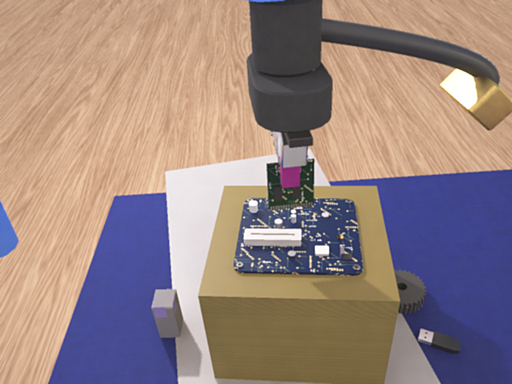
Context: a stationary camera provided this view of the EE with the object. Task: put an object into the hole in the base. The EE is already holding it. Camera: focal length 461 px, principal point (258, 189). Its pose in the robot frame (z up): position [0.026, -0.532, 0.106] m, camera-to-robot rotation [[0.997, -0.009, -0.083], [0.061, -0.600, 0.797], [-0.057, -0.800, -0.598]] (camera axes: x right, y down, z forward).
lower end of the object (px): (291, 207)
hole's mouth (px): (272, 234)
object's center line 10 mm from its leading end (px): (291, 197)
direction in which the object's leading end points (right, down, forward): [0.05, 0.82, 0.57]
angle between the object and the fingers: 0.0 degrees
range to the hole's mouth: 38.5 cm
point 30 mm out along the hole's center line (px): (271, 206)
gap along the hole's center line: 28.5 mm
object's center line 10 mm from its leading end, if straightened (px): (291, 197)
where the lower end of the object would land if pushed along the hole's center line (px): (291, 234)
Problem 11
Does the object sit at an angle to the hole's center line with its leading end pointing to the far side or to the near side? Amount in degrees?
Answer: near side, 1.9 degrees
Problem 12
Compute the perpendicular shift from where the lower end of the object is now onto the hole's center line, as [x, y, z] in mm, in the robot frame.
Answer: [-15.8, 0.7, 0.0]
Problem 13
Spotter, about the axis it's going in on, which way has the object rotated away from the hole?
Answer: Counterclockwise
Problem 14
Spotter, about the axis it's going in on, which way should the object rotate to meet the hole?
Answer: Clockwise
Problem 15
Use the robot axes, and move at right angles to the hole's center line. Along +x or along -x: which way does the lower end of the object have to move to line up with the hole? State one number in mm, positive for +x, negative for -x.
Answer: -15.8
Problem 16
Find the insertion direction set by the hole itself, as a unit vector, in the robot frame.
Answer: [0.00, 0.00, -1.00]
